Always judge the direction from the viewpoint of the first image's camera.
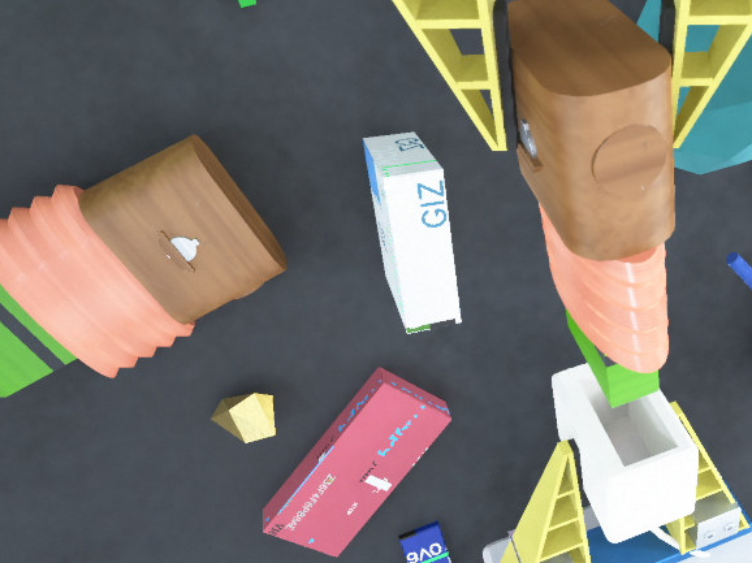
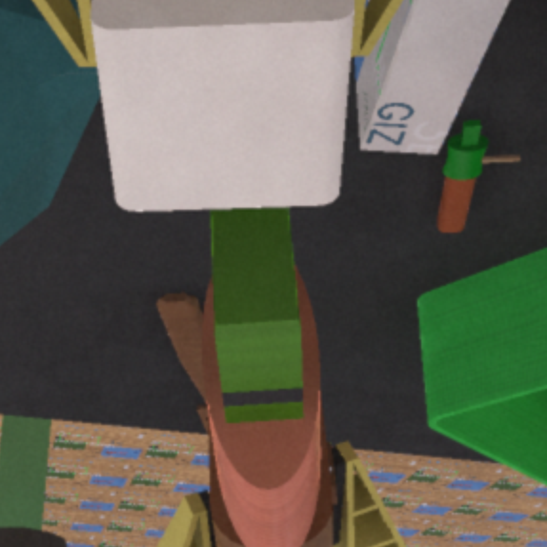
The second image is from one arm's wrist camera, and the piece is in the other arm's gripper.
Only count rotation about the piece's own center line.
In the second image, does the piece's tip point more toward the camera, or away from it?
toward

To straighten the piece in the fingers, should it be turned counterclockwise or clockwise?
clockwise
